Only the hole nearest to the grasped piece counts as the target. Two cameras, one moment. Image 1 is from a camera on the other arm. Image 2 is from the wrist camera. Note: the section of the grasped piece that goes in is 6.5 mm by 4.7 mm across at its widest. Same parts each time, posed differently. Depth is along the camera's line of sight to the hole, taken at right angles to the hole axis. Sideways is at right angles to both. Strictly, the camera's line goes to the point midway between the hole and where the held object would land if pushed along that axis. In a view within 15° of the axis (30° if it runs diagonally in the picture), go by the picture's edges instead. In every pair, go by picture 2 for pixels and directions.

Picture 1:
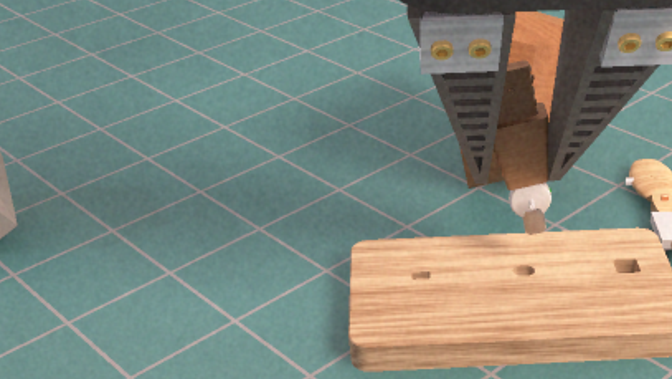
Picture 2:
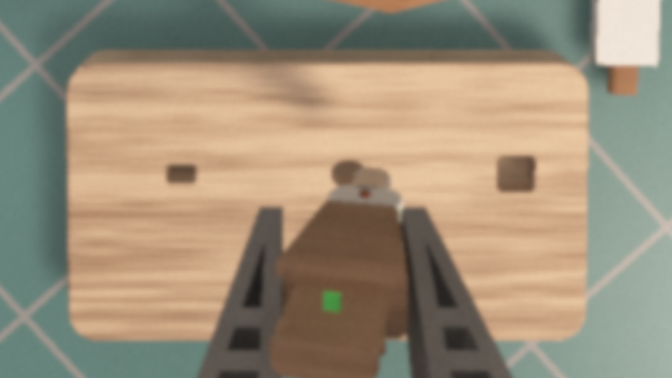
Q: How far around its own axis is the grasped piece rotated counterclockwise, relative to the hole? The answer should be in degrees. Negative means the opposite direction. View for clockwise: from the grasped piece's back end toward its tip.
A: 0
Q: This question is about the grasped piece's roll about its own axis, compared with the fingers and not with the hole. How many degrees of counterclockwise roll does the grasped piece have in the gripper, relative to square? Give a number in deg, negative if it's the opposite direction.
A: 0
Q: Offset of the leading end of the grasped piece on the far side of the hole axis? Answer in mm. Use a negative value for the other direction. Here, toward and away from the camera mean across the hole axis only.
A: -3
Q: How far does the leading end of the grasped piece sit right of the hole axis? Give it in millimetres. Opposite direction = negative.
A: 4
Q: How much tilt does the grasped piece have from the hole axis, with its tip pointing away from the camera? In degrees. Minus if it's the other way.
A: 2
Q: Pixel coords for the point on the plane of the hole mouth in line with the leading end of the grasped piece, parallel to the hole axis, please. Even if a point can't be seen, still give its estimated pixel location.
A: (367, 153)

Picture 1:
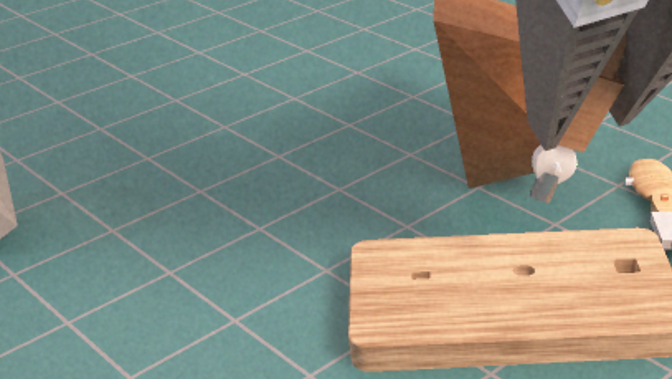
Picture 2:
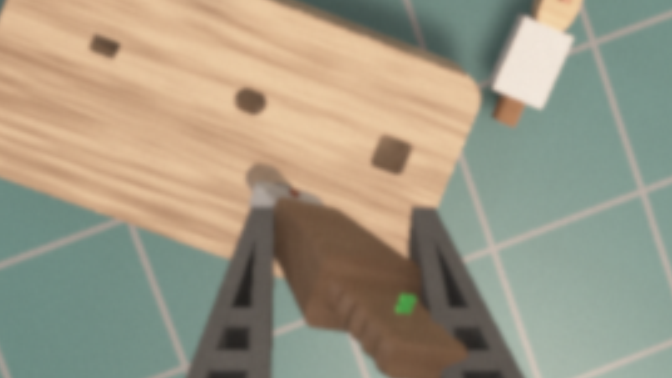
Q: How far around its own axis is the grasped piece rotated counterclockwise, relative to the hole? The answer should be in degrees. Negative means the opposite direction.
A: 0
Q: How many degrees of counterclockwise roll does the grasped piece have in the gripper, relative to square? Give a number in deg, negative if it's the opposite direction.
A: -22
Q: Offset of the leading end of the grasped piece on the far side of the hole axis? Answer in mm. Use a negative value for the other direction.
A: 4
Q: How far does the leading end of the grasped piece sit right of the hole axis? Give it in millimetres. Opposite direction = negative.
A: 1
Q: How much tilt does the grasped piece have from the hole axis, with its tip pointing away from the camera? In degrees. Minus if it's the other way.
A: -3
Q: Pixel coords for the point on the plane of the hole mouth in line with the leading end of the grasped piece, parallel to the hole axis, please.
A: (257, 119)

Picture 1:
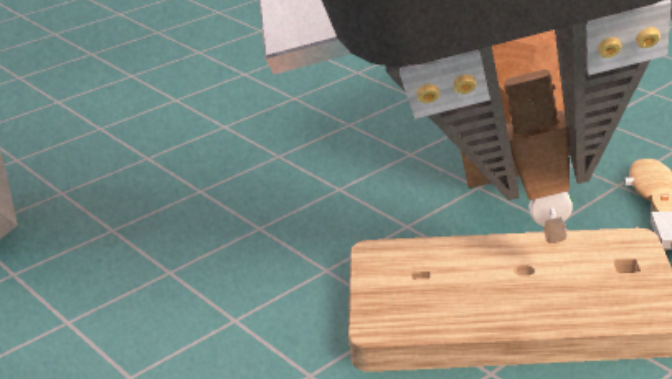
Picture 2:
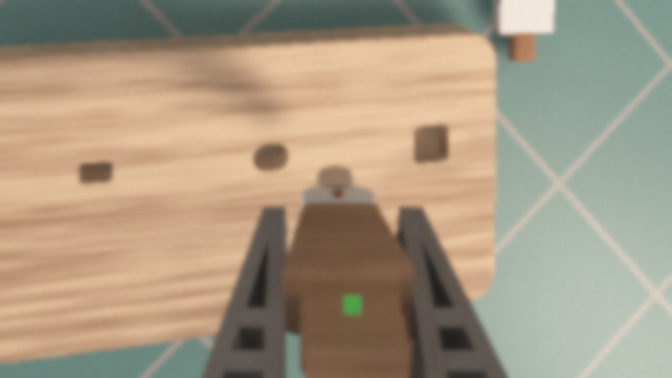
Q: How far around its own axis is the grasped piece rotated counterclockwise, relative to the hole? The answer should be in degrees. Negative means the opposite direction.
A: 0
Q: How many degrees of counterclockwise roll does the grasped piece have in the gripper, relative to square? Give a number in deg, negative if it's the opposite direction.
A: 0
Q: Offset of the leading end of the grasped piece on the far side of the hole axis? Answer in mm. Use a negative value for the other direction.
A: 5
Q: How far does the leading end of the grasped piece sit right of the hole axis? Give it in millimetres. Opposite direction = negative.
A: 8
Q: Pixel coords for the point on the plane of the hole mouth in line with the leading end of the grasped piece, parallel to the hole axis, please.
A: (319, 154)

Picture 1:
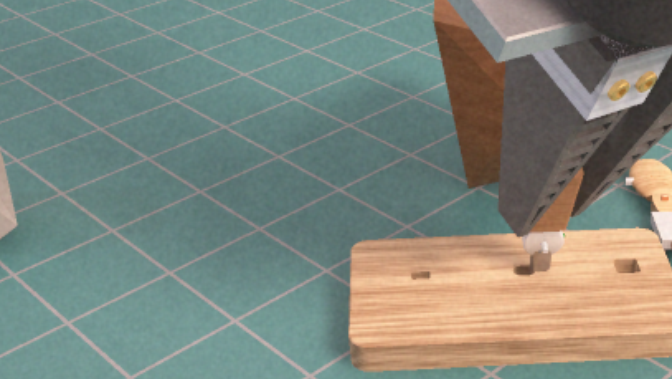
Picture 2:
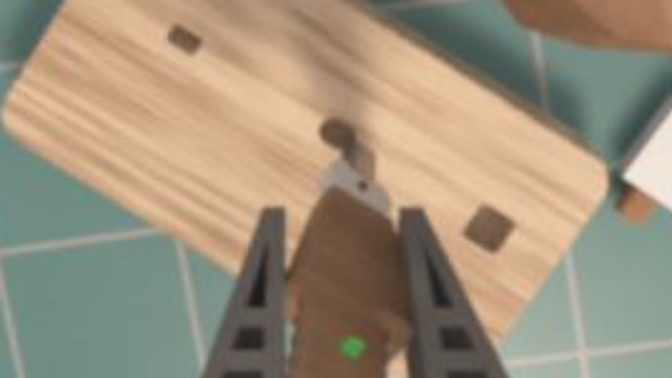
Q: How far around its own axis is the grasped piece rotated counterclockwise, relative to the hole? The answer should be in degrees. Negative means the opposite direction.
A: 0
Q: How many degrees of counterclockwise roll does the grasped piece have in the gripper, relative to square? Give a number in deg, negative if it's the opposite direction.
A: -31
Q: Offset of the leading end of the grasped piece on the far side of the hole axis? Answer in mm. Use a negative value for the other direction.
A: 3
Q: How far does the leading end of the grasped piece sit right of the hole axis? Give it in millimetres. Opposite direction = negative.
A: 4
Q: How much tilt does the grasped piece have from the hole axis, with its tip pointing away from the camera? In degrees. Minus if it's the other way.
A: -8
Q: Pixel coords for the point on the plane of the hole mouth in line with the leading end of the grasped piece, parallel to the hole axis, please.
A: (358, 150)

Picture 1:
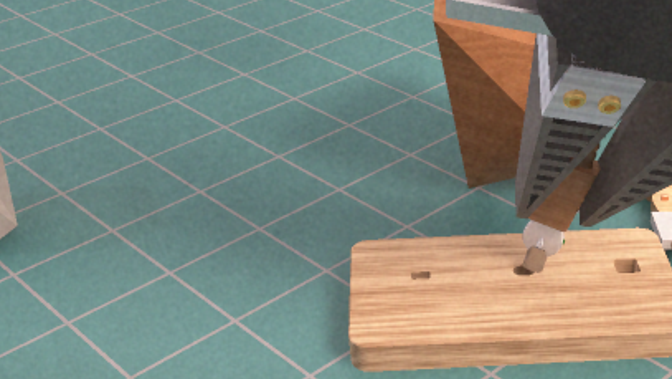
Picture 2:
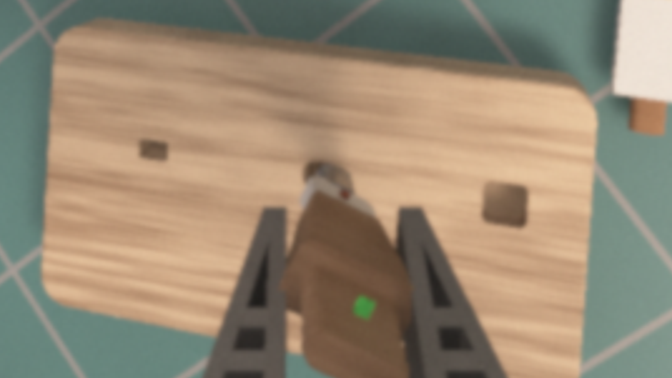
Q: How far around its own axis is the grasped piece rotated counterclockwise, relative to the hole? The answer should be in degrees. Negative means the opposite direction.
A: -23
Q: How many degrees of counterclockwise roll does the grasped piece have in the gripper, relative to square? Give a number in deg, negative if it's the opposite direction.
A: -26
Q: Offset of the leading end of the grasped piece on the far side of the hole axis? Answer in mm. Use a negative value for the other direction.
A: -1
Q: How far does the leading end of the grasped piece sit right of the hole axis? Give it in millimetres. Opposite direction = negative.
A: 2
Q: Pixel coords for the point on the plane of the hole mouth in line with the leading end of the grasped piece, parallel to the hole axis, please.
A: (335, 176)
